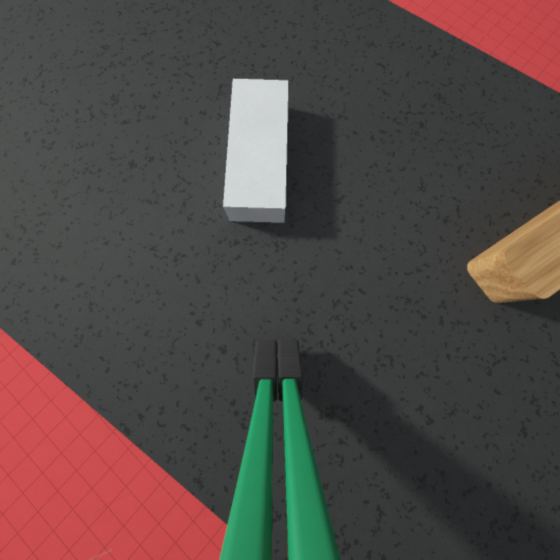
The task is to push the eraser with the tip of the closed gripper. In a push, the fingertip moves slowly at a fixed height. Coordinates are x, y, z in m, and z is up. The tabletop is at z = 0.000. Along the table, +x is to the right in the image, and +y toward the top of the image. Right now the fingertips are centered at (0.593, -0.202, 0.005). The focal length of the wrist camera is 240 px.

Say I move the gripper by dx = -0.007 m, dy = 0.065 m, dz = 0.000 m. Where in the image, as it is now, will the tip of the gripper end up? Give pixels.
(261, 187)

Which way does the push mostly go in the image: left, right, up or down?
up

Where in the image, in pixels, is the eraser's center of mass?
(258, 151)

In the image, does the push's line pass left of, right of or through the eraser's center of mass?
Through it

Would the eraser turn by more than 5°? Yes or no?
No

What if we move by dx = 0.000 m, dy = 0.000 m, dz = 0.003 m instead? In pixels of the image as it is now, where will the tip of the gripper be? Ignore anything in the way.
(277, 352)

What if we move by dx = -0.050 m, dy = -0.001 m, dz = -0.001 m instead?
(139, 354)

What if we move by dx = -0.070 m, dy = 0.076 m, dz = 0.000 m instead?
(110, 163)

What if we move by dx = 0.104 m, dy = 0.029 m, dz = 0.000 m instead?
(544, 274)
